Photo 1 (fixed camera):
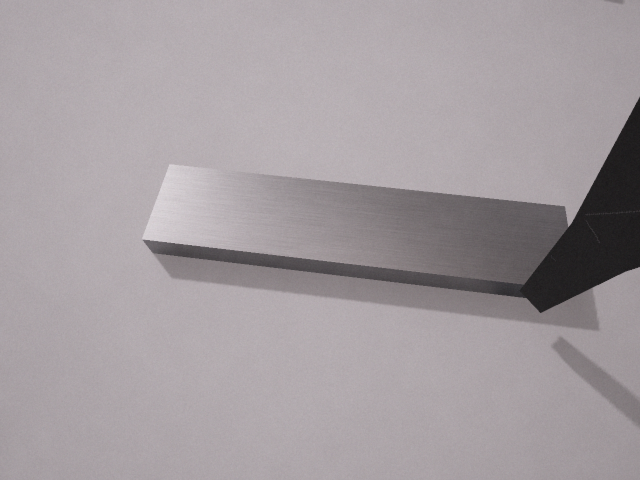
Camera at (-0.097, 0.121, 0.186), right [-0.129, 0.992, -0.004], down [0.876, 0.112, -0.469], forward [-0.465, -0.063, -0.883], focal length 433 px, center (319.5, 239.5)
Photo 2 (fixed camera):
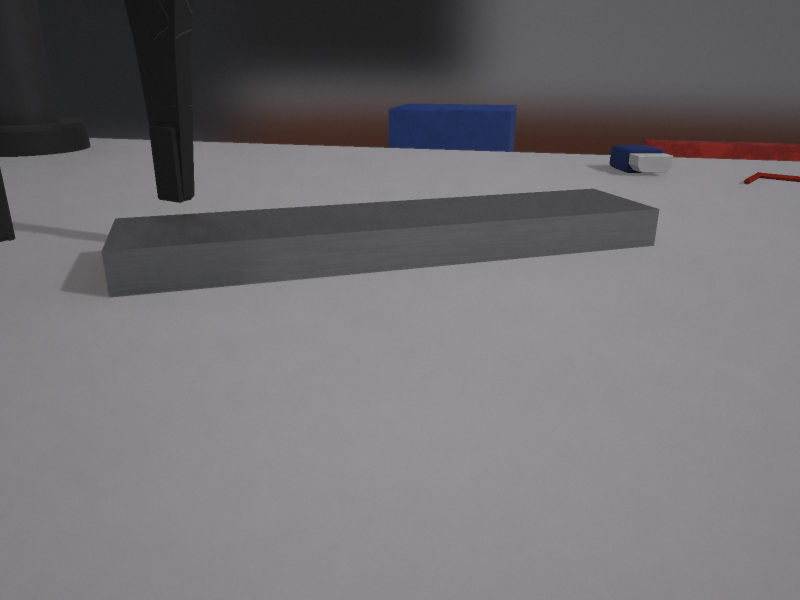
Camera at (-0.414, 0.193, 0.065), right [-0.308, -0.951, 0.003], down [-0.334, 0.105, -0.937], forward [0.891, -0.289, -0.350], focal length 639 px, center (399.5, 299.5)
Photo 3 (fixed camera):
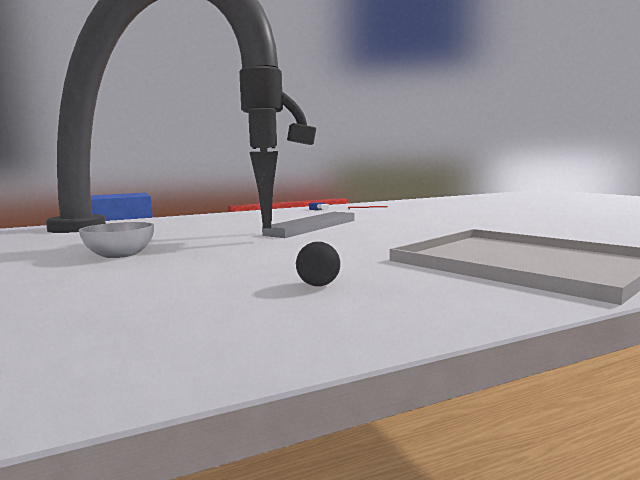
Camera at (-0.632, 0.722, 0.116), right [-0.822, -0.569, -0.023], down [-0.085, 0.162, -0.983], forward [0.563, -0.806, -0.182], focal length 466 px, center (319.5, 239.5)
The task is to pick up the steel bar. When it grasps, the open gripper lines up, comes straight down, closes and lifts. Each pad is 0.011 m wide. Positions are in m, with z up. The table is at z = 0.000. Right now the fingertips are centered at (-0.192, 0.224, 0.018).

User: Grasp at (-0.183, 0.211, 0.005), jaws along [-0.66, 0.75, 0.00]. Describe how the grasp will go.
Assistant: It slips out as the fingers close.
